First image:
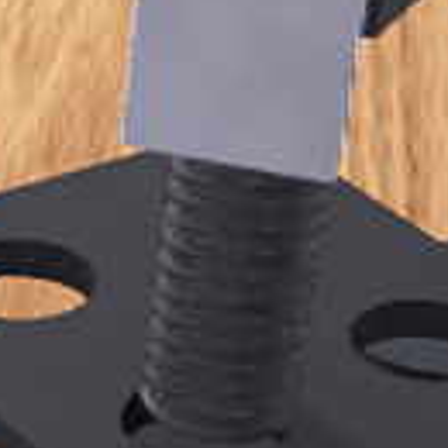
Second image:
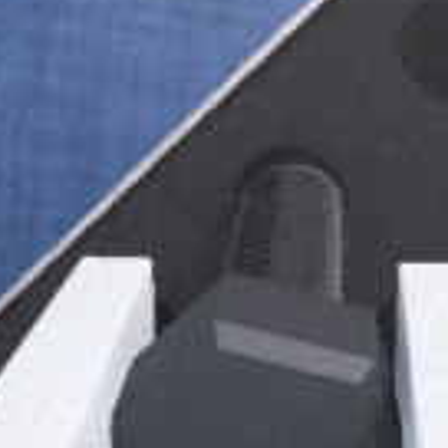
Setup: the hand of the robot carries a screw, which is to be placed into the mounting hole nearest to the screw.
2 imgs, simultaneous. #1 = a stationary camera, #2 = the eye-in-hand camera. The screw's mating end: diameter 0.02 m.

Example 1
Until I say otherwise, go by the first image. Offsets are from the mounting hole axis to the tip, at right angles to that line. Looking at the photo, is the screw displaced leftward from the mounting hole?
No

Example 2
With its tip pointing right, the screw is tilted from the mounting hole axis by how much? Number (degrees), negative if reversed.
-4.0
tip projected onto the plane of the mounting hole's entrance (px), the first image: [218, 418]
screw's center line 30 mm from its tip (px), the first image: [248, 192]
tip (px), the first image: [218, 405]
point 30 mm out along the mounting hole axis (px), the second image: [267, 266]
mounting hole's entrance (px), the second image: [290, 201]

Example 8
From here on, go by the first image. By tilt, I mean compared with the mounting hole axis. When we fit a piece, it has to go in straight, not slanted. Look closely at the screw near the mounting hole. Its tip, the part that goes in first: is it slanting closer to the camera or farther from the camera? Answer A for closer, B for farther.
A

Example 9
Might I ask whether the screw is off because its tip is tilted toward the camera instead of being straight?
Yes
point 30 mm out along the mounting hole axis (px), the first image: [216, 212]
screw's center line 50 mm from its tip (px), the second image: [272, 366]
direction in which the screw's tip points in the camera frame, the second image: [0.00, -0.22, 0.98]
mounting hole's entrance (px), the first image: [205, 420]
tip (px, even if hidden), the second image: [293, 212]
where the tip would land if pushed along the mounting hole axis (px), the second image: [294, 209]

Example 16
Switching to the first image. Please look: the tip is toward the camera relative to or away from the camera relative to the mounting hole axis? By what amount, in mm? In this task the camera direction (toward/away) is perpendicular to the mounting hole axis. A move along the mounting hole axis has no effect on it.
away, 0.7 mm

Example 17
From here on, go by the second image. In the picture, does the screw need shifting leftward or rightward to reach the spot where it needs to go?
It needs shifting leftward.

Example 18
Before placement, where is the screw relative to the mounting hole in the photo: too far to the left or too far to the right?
It's too far to the right.
